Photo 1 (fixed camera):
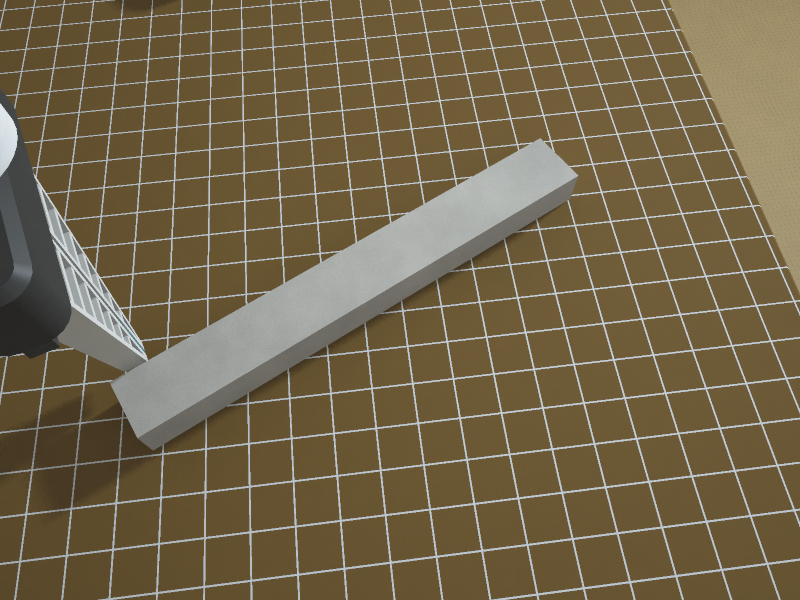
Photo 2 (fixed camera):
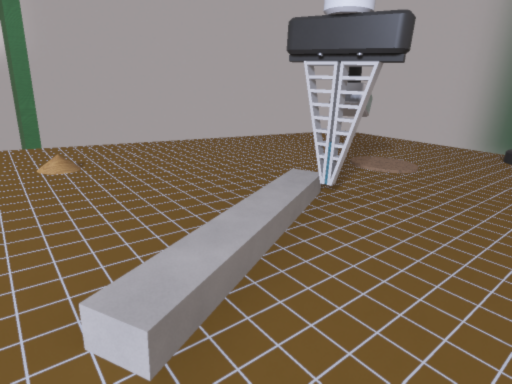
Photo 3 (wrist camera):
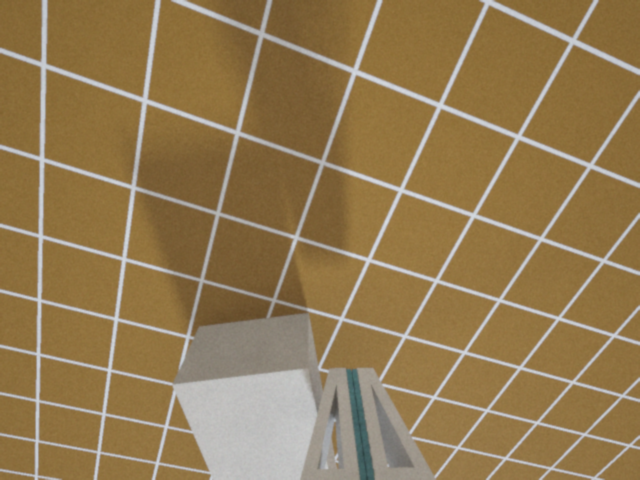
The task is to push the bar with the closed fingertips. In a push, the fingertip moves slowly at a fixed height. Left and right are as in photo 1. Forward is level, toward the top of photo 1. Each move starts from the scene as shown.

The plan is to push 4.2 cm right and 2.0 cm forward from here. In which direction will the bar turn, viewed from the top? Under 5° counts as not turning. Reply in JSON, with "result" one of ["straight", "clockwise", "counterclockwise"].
{"result": "straight"}

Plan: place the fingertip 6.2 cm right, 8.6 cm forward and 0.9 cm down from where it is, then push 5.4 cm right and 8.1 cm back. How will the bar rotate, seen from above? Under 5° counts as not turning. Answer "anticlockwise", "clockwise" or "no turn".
anticlockwise

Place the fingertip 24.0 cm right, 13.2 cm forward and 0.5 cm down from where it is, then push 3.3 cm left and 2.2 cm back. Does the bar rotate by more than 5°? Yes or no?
No

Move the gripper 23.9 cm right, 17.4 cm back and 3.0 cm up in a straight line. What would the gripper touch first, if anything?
The bar

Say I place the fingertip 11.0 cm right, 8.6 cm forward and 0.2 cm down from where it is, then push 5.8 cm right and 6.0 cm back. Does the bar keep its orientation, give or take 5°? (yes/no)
no

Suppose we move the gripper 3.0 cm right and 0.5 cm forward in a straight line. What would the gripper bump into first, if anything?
The bar

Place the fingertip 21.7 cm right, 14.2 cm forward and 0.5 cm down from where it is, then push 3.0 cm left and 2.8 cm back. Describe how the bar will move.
It slides along with almost no turn.

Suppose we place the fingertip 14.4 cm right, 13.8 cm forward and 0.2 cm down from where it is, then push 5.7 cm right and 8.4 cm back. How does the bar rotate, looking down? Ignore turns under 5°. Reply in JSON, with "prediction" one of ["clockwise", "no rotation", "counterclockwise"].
{"prediction": "clockwise"}

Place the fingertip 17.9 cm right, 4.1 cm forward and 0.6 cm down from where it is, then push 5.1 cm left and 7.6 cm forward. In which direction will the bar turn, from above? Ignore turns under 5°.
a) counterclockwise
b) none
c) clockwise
a

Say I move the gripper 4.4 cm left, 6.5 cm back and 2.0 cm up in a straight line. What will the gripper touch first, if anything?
The bar
